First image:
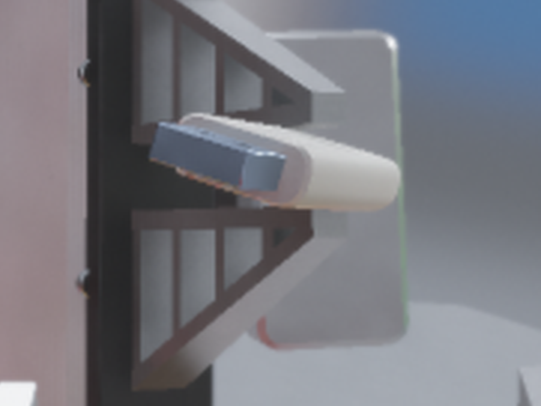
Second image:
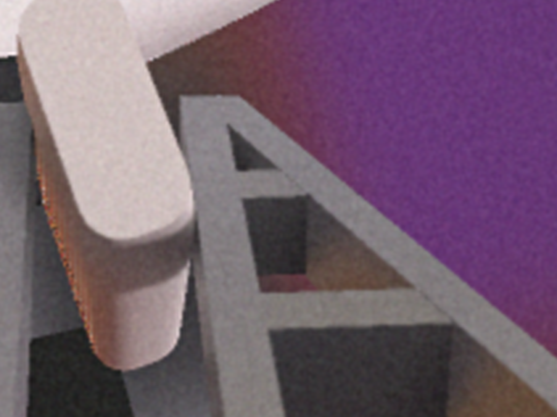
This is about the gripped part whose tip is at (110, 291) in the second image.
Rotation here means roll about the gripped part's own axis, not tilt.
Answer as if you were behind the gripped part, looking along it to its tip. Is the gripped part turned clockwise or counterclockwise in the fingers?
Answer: Counterclockwise
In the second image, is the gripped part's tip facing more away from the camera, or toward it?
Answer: Away
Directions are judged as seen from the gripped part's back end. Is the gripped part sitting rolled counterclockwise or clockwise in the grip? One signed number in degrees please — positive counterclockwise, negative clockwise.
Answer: 17.8
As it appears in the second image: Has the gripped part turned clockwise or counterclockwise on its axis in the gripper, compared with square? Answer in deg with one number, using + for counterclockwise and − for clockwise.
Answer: 17.8
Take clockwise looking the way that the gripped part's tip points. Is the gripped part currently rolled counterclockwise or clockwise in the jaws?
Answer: Counterclockwise
